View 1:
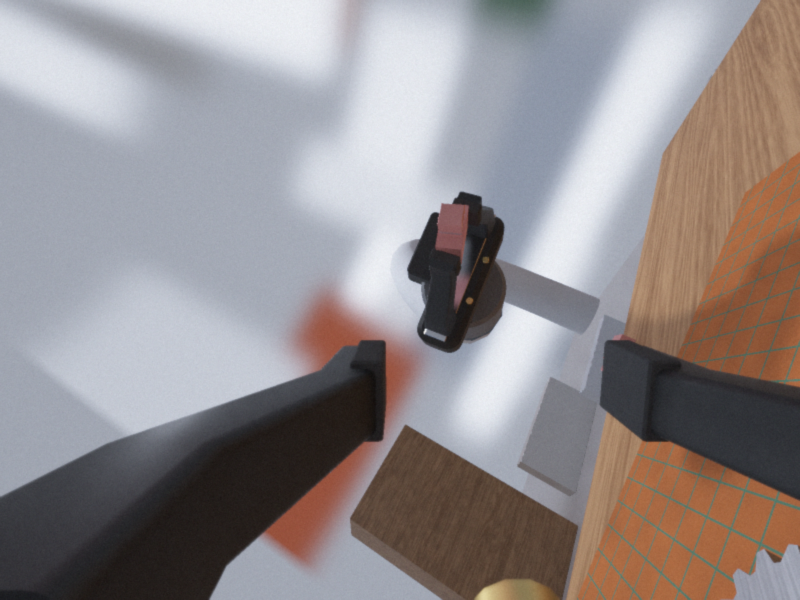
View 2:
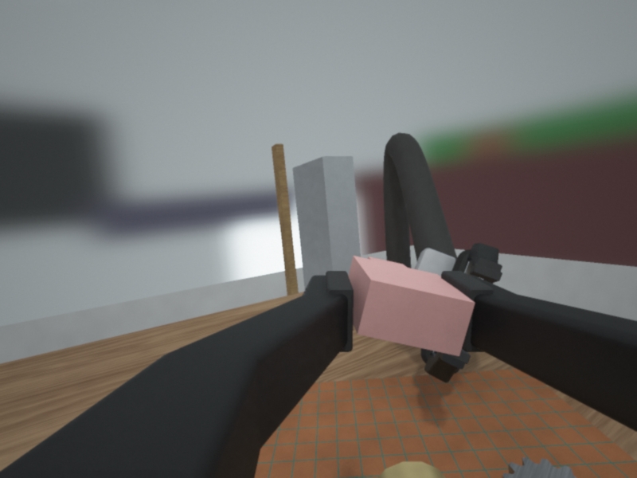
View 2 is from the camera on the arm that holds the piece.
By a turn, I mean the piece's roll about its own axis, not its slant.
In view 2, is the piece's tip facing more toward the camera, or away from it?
Away
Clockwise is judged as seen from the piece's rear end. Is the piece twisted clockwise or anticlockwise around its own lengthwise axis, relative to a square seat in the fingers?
Clockwise
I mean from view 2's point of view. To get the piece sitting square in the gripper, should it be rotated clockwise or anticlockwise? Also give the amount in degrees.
Anticlockwise, 13 degrees
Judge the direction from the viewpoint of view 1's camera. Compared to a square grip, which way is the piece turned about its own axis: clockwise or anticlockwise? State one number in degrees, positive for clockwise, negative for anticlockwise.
-13
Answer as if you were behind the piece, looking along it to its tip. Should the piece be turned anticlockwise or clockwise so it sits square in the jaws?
Anticlockwise
